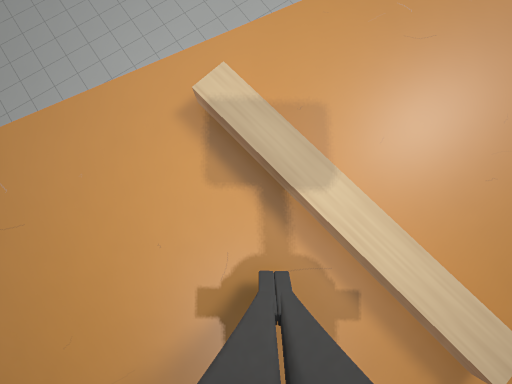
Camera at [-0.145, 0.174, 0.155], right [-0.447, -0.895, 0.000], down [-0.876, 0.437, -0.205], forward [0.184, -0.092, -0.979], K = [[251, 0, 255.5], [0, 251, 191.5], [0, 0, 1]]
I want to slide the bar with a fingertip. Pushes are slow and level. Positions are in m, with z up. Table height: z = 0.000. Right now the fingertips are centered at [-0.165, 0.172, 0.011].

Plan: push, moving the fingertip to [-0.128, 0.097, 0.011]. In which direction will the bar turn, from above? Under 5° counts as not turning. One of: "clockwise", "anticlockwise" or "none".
clockwise

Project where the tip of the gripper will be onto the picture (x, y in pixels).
[357, 159]
